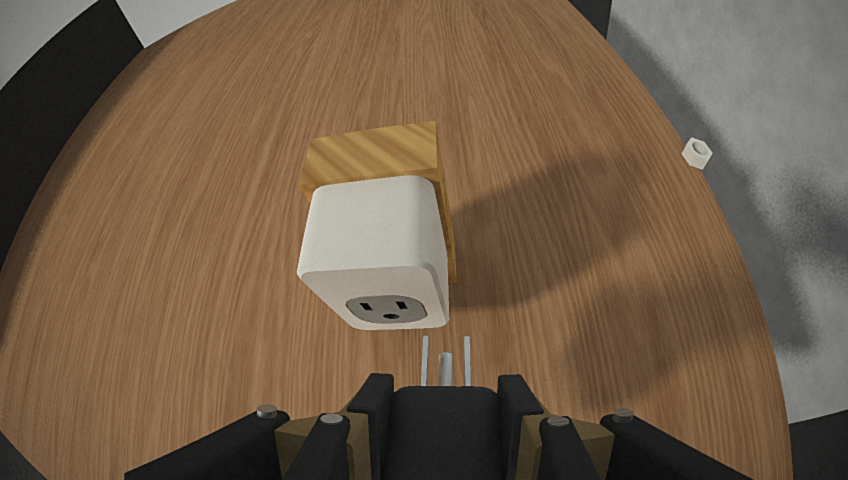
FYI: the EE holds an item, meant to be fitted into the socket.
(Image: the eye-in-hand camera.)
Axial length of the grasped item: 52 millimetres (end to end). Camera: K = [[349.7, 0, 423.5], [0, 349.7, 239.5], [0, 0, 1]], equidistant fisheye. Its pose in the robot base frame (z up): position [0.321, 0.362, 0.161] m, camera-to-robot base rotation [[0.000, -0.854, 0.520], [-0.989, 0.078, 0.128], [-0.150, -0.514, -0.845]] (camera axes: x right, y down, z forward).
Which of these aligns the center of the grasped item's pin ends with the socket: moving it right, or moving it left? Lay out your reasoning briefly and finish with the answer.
Leading end at (446, 346), socket at (387, 311)
Gap along the axis ≈ 14.6 mm
Pushed straight in, it lands at (445, 305)
Its miss has a component of 57.9 px right
Scale that way ≈ 2.86 px/mm
Offset = 57.9 / 2.86 = 20.2 mm
So: left
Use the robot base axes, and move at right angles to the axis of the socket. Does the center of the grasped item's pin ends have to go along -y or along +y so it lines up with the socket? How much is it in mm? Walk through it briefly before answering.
Move right ≈ -20.2 mm, along [0.00, -0.98, -0.17]
Move farther from the camera ≈ 6.3 mm, along [0.00, 0.17, -0.98]
y: -20.2 × -0.98 + 6.3 × 0.17 = 20.9 mm
So: +y, 20.9 mm
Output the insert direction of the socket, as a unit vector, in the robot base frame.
[1.00, 0.00, 0.00]
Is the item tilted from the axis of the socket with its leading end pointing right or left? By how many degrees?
right, 3°
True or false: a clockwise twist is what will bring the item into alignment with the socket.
False
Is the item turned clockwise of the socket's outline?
Yes.
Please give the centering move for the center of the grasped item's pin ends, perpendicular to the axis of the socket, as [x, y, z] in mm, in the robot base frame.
[0.0, 21.0, -2.7]
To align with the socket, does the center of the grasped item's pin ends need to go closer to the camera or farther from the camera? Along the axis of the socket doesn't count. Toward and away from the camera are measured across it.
farther
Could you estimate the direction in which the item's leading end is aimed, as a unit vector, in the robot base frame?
[0.98, -0.01, -0.21]
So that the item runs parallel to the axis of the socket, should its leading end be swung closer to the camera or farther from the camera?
closer
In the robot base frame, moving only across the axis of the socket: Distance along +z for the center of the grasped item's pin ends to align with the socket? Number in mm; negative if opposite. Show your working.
Move right ≈ -20.2 mm, along [0.00, -0.98, -0.17]
Move farther from the camera ≈ 6.3 mm, along [0.00, 0.17, -0.98]
z: -20.2 × -0.17 + 6.3 × -0.98 = -2.7 mm
So: -2.7
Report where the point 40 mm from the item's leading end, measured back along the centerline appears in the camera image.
(443, 469)
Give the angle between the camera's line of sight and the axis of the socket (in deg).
70°
